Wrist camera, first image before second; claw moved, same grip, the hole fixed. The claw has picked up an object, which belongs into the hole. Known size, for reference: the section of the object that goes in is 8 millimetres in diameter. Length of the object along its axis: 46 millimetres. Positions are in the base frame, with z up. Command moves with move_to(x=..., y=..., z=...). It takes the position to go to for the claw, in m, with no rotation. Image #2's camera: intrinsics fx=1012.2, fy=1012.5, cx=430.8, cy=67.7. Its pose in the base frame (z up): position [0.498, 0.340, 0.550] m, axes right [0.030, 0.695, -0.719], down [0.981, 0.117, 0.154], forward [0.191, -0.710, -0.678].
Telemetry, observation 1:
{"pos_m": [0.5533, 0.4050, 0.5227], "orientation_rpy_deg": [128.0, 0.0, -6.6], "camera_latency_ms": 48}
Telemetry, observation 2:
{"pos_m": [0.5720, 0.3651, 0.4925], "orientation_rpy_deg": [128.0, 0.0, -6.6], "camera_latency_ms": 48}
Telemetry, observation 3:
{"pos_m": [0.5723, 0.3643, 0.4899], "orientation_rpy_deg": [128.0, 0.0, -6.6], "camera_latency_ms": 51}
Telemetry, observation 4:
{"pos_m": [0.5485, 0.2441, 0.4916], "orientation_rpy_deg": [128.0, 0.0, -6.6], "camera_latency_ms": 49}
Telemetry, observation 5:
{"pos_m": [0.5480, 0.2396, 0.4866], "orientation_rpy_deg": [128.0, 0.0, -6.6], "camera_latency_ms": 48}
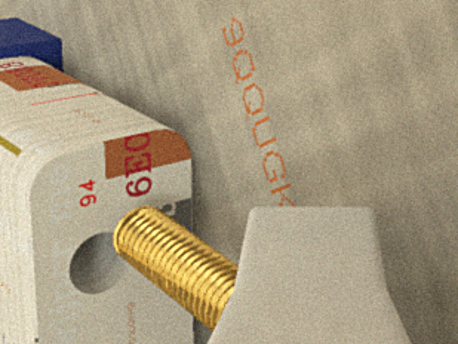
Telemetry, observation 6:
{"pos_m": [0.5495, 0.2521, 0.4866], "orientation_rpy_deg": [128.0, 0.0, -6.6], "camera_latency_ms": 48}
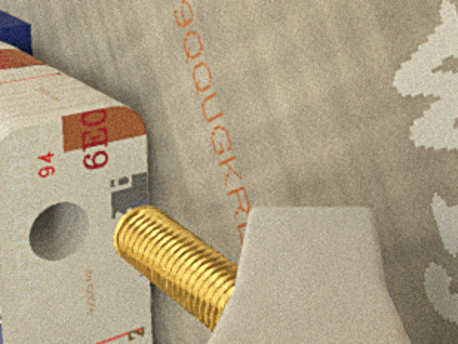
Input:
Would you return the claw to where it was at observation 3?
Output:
move_to(x=0.5723, y=0.3643, z=0.4899)

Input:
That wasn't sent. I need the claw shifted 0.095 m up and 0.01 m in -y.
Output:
move_to(x=0.5495, y=0.2421, z=0.5816)
